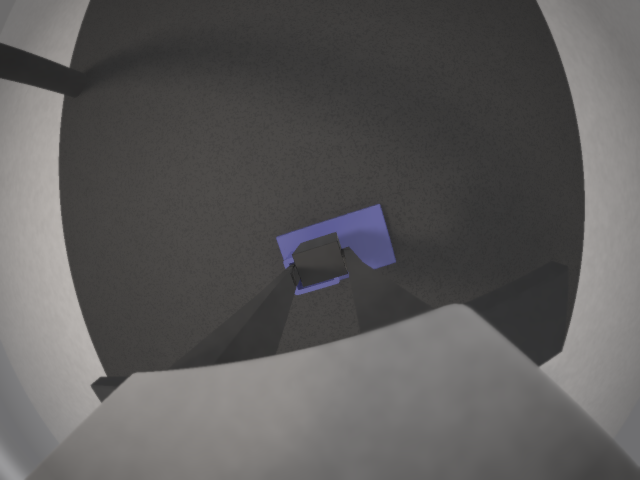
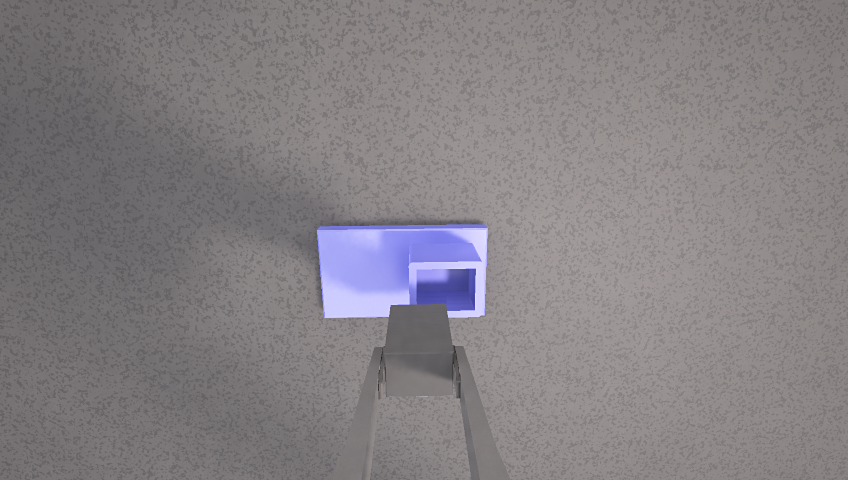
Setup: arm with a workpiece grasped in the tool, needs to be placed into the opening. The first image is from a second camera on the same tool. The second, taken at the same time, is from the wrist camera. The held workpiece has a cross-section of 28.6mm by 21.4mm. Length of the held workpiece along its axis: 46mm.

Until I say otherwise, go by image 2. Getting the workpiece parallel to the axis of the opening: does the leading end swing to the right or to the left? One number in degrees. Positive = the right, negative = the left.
0
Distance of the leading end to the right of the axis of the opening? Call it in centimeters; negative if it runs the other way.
-1.60
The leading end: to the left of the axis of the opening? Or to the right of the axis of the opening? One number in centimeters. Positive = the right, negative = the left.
-1.60
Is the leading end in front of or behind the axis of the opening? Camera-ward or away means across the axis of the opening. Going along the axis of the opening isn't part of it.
behind
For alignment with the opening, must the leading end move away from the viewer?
no
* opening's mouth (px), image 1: (311, 271)
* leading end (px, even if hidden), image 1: (322, 250)
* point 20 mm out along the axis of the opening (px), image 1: (309, 279)
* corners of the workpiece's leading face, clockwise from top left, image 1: (301, 243), (335, 232), (343, 257), (309, 267)
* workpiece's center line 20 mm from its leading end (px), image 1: (321, 255)
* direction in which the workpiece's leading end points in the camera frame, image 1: [0.05, -0.15, 0.99]
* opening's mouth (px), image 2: (446, 290)
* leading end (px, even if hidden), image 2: (418, 322)
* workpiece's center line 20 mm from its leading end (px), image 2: (418, 342)
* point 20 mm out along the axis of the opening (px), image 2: (449, 306)
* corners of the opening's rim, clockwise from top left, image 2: (416, 269), (475, 268), (474, 310), (416, 311)
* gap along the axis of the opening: 0.64 cm
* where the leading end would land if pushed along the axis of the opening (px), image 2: (418, 317)
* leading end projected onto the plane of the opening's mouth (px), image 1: (322, 248)
